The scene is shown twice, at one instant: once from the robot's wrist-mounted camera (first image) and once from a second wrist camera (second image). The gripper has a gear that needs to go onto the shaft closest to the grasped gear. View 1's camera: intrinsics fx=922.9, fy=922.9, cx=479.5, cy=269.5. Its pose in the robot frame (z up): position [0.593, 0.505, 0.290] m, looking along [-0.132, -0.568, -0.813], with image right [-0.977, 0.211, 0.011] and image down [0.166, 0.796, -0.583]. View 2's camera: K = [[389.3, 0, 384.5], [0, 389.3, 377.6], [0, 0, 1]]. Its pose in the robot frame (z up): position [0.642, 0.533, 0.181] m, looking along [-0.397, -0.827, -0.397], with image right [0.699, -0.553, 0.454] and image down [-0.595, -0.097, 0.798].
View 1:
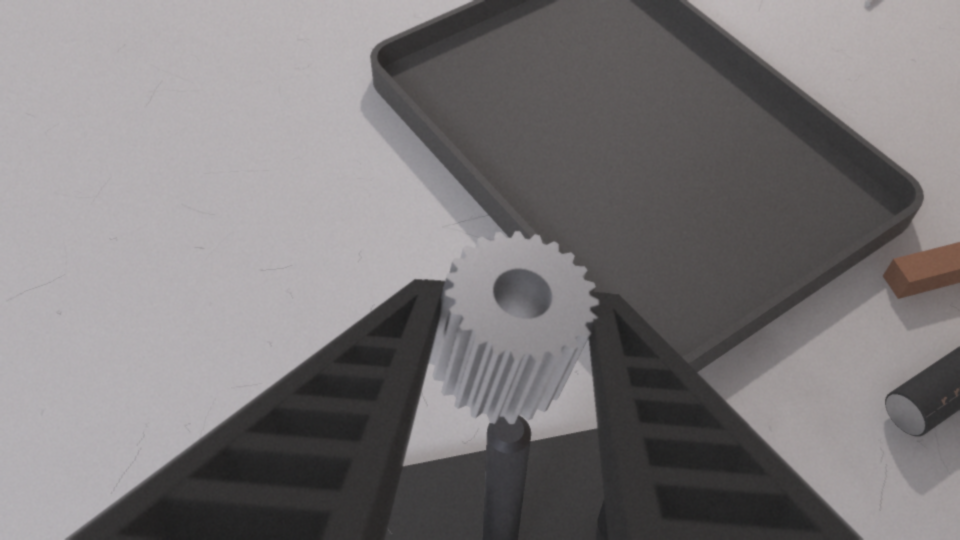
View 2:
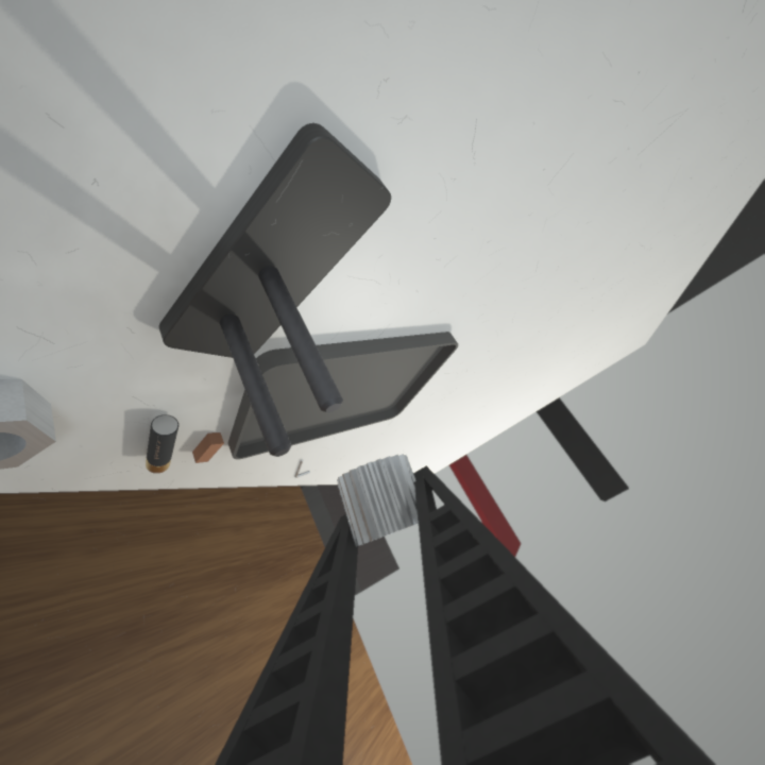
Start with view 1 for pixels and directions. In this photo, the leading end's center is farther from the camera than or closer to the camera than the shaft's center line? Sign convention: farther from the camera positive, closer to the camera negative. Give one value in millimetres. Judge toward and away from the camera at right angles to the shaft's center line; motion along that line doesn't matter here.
0.6
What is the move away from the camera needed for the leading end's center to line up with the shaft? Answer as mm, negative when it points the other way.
-0.6
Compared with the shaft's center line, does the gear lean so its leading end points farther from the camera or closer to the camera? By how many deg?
Closer, 1°
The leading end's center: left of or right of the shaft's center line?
Left
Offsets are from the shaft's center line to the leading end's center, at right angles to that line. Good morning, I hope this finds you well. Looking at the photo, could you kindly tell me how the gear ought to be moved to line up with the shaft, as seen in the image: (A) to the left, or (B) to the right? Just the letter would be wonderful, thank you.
B
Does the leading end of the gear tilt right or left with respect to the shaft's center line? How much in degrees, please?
Left, 9°
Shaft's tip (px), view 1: (509, 429)
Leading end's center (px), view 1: (498, 360)
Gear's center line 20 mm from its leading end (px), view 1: (521, 295)
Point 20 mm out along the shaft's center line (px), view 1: (513, 378)
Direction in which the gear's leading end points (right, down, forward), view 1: [-0.17, 0.58, 0.80]
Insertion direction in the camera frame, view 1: [-0.01, 0.58, 0.81]
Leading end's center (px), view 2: (372, 467)
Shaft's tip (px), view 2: (333, 408)
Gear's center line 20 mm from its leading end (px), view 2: (392, 530)
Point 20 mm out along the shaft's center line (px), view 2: (357, 458)
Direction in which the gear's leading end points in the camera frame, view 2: [-0.33, -0.88, 0.36]
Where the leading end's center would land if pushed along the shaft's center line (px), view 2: (340, 404)
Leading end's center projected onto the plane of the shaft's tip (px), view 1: (494, 425)
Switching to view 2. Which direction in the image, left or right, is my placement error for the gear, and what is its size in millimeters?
Right, 2.9 mm
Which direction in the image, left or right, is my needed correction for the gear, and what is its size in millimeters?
Left, 2.9 mm
